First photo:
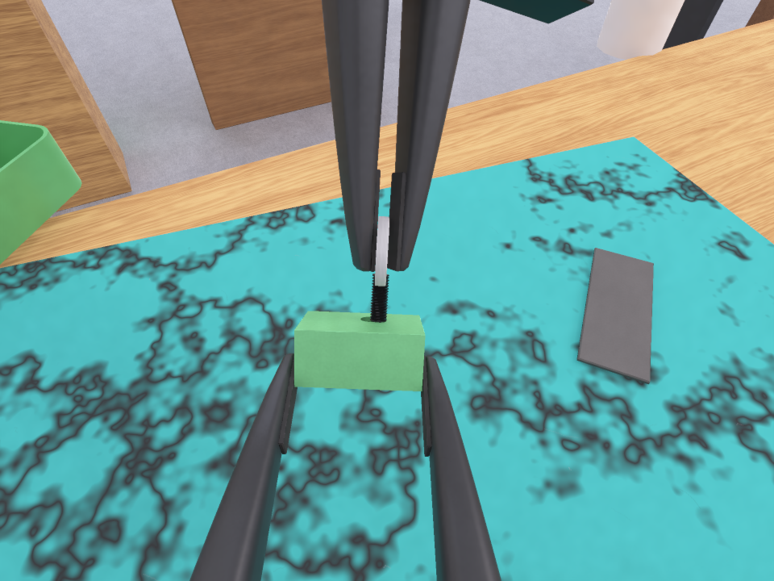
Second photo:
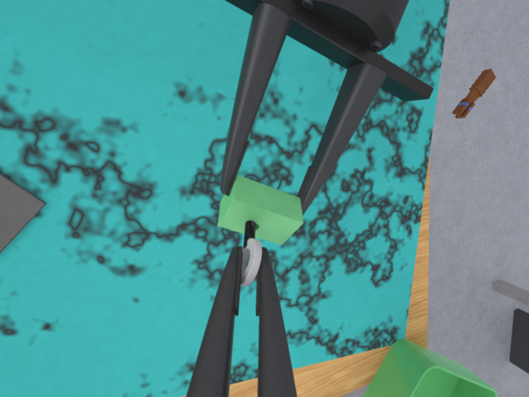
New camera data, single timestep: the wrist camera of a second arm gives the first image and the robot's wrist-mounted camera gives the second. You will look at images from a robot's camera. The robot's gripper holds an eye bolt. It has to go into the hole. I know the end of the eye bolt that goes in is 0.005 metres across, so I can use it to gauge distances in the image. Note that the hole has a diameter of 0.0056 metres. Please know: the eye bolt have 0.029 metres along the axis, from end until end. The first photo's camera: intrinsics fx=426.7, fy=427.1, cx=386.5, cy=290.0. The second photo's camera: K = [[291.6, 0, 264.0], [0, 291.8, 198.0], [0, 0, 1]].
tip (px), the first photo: [378, 320]
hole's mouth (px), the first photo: [370, 319]
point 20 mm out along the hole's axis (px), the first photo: [372, 250]
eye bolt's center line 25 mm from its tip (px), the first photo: [383, 232]
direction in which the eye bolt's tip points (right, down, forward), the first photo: [-0.06, 0.99, 0.15]
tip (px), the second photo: [250, 223]
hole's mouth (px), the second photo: [253, 226]
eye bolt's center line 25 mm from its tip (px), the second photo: [246, 273]
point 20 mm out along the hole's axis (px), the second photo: [252, 264]
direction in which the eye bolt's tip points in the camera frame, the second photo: [0.03, -0.75, 0.66]
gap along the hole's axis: 0 mm
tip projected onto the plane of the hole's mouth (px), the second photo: [250, 222]
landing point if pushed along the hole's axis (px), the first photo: [378, 321]

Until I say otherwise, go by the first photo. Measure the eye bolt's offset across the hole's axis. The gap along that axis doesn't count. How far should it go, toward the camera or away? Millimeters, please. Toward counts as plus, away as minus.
-2 mm

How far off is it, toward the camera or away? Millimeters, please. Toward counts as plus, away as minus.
+2 mm

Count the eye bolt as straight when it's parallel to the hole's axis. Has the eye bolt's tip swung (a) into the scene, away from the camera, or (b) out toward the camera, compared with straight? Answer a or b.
b

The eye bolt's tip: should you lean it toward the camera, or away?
away

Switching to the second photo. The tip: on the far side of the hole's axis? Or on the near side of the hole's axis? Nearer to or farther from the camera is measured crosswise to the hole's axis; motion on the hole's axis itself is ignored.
near side

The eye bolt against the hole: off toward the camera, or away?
toward the camera

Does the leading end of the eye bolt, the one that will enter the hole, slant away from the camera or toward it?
toward
